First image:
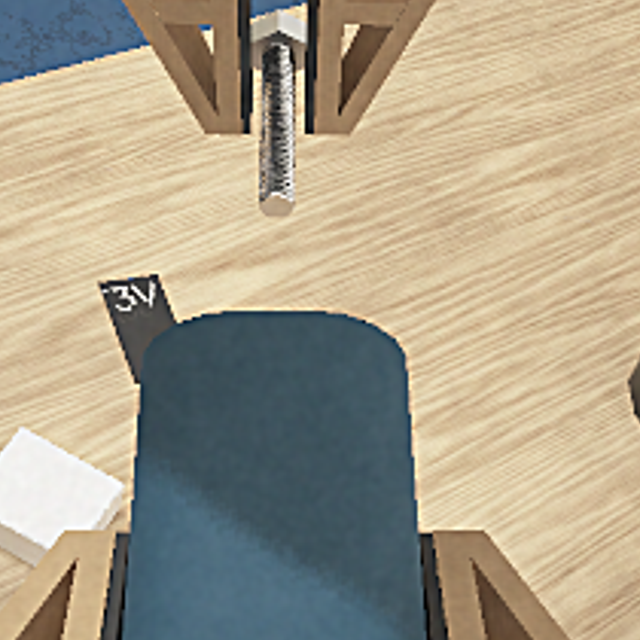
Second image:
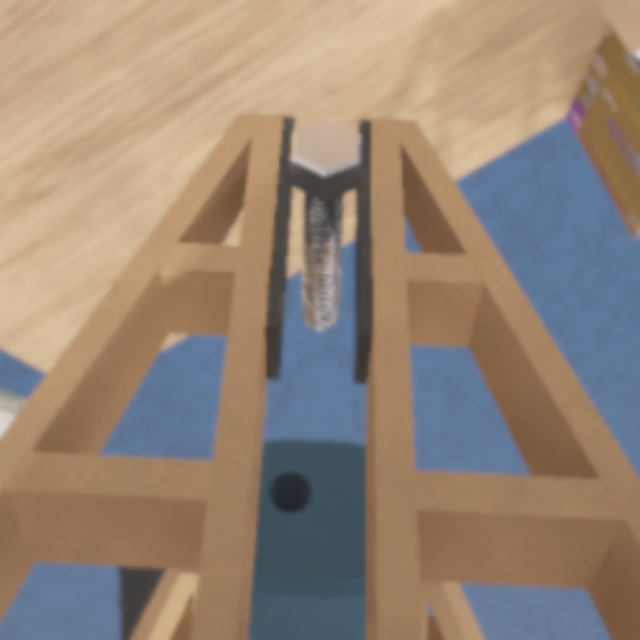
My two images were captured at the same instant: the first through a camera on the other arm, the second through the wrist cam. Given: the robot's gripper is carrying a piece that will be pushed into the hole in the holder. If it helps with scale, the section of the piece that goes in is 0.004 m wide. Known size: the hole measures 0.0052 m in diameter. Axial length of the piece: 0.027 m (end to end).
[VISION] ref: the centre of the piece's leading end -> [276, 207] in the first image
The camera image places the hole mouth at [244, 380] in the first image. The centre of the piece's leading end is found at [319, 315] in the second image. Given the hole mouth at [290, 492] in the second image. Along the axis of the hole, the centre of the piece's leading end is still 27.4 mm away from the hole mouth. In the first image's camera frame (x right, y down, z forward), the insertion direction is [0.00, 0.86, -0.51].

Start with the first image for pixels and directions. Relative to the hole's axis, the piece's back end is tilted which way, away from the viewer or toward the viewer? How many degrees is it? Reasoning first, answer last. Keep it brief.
Leading end at [276, 207]
20 mm back along its center line: [278, 75]
If it were straight, that would be at [276, 79]
The difference has a component of 4.0 px toward the viewer
At about 6.95 px/mm, that's 4.0 / 6.95 = 0.6 mm
Its back end leans asin(0.6 / 20) = 2° that way, so its leading end points away from the viewer
=> 2 degrees toward
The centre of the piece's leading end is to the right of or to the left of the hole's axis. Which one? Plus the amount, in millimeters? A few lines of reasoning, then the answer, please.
Leading end at [276, 207], hole at [244, 380]
Gap along the axis ≈ 27.4 mm
Pushed straight in, it lands at [276, 419]
Its miss has a component of 32.8 px to the right
Scale that way ≈ 10.7 px/mm
Offset = 32.8 / 10.7 = 3.1 mm
=> 3.1 mm right
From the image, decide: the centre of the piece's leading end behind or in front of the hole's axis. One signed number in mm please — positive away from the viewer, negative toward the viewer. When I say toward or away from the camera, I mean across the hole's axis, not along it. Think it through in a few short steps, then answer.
The first image: leading end at [276, 207], hole at [244, 380]
The second image: leading end at [319, 315], hole at [290, 492]
Let g be the gap along the axis, d the offset away from the first image's camera, and s the offset to the right in the first image
s ≈ 3.1 mm
In the first image it looks 18.6 mm out along the axis: 0.81 g - 0.58 d + 0.01 s = 18.6
In the second image it looks 17.7 mm out along the axis: 0.45 g + 0.89 d - 0.05 s = 17.7
Solving: g = 27.4 mm, d = 6.2 mm
=> 6.2
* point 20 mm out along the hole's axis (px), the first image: [246, 217]
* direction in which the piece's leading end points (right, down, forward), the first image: [-0.01, 0.87, -0.48]
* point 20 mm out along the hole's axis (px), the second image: [289, 403]
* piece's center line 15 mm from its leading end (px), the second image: [322, 228]
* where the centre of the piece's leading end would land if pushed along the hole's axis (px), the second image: [316, 445]
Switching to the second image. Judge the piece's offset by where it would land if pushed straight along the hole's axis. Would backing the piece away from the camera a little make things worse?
Yes
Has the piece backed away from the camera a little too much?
Yes
